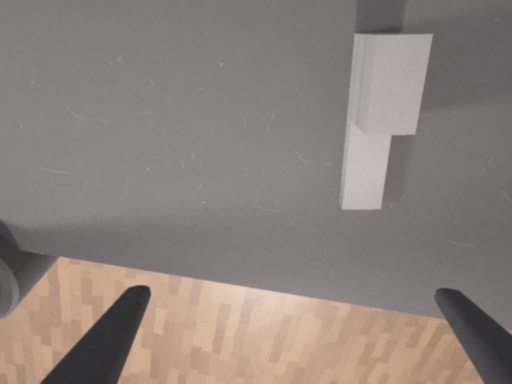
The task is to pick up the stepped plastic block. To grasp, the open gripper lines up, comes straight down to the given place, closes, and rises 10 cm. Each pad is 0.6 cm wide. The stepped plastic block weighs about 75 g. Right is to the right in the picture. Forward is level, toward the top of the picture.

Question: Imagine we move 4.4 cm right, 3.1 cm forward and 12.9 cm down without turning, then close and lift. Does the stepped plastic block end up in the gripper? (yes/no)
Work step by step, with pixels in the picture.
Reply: Open fingertips: (278, 104) and (422, 104)
Their height above the table: 2.6 cm
Way in: clear.
The fingers overlap it by 2.0 cm from their tips.
Width at the pads: 2.7 cm
Once gripped, the pads press on it head-on.
Weight: about 75 g
Center of mass: (378, 103), 0.1 cm horizontally from the middle of where it's gripped
The pads can hold that.
Answer: yes
